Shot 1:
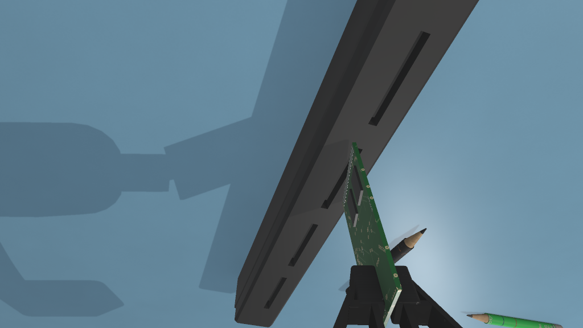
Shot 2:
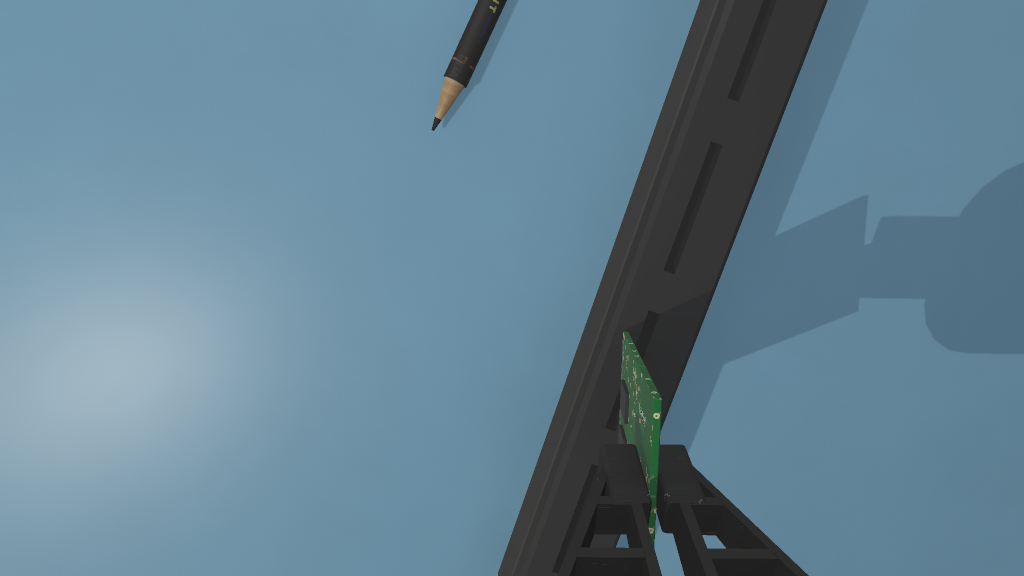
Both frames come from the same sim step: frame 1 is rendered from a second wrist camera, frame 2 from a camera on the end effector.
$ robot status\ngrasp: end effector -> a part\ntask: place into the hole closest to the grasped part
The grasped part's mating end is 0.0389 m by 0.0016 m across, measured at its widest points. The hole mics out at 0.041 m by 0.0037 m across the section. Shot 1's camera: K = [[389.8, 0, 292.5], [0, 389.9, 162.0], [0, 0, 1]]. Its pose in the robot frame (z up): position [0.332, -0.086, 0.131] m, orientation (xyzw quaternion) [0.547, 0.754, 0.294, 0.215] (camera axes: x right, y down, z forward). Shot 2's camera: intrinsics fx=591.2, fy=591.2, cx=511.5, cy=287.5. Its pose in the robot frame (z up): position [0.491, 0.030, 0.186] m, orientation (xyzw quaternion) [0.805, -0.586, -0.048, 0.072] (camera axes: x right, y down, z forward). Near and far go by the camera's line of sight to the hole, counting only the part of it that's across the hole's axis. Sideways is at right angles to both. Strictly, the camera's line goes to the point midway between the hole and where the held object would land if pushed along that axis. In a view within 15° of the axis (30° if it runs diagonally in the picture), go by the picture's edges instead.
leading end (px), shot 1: [348, 174]
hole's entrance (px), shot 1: [340, 180]
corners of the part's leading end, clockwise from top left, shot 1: [352, 142], [355, 142], [345, 202], [342, 202]
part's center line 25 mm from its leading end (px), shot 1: [360, 219]
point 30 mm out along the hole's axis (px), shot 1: [346, 233]
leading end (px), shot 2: [623, 391]
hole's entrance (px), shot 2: [632, 372]
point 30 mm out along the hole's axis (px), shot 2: [655, 406]
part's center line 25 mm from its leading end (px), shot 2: [631, 419]
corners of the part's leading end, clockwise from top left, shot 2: [623, 331], [628, 331], [623, 449], [618, 449]
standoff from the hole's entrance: 2.0 mm
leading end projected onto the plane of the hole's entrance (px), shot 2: [621, 389]
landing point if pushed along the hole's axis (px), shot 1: [348, 171]
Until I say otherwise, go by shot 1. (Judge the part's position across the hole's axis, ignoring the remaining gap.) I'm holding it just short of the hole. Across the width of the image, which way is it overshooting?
To the right.
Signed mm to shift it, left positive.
4.1 mm
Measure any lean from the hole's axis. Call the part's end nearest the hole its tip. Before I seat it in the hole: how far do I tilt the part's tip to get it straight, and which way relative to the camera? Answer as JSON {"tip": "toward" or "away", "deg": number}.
{"tip": "away", "deg": 2.8}
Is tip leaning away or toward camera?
toward
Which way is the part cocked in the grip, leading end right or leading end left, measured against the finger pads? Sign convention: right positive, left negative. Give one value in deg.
-5.5
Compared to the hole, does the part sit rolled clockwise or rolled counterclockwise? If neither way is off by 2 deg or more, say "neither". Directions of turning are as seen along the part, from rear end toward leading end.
counterclockwise
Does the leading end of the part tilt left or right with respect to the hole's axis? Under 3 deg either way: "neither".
left
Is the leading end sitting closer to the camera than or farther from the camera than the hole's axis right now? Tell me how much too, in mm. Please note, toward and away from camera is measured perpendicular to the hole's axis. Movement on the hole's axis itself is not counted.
5.2 mm closer
